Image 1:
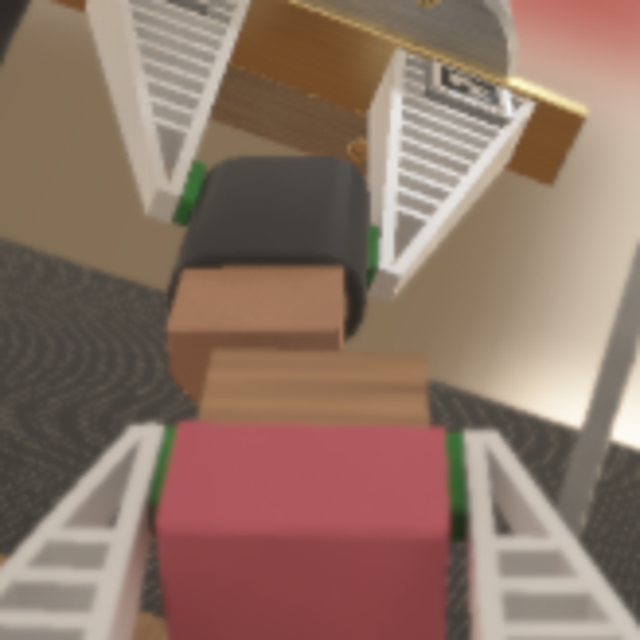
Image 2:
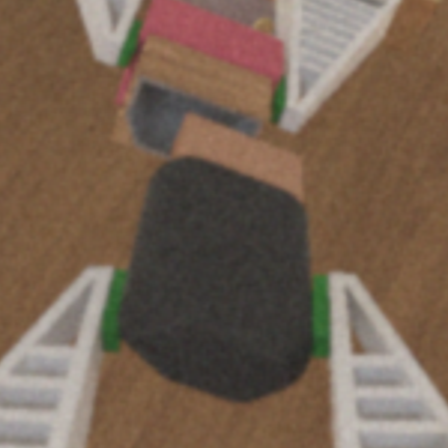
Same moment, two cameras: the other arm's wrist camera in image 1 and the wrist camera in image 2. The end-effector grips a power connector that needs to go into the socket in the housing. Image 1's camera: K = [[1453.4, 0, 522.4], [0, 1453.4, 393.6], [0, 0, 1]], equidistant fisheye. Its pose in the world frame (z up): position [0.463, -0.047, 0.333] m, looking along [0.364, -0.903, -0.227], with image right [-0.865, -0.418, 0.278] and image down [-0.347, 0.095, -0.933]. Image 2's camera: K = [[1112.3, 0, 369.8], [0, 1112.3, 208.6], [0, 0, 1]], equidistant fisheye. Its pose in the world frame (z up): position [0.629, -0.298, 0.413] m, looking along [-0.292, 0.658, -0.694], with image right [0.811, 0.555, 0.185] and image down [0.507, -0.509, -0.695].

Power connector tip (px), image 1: (254, 369)
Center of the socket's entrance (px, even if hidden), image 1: (319, 404)
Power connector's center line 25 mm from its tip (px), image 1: (271, 274)
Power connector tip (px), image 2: (232, 161)
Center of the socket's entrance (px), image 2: (189, 130)
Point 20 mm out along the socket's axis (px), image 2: (178, 186)
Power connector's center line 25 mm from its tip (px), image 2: (224, 239)
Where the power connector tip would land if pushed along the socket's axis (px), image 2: (234, 143)
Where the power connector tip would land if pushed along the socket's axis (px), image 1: (249, 398)
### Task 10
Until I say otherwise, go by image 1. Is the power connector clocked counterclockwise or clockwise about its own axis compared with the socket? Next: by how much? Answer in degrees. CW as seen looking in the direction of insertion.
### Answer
2° clockwise
